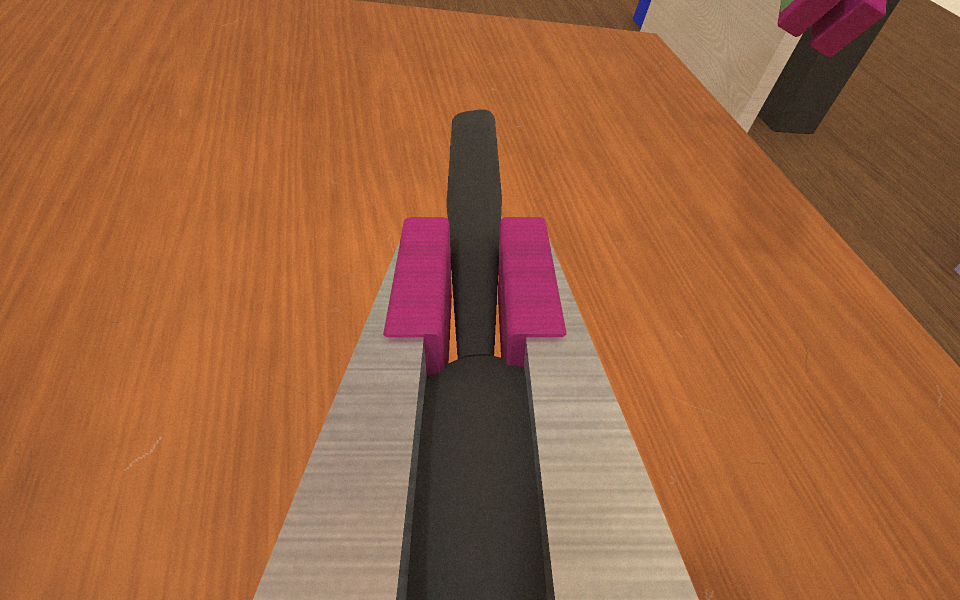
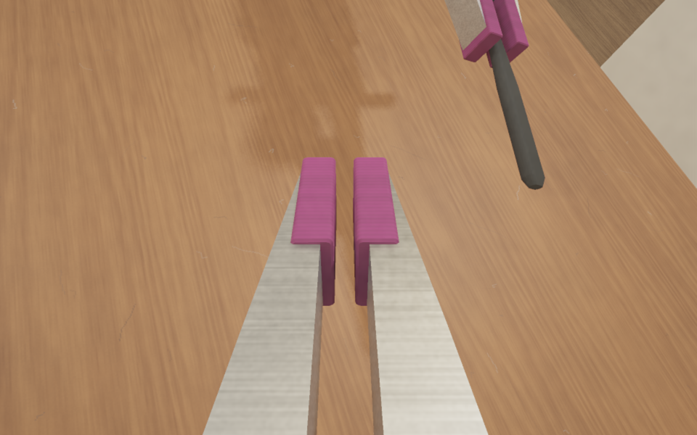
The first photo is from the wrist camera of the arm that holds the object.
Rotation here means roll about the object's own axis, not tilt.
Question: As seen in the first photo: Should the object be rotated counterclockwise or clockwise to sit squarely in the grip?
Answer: Clockwise
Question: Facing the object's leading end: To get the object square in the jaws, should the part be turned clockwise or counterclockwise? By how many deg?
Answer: Counterclockwise, 8 deg
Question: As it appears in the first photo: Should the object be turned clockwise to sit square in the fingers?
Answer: Yes
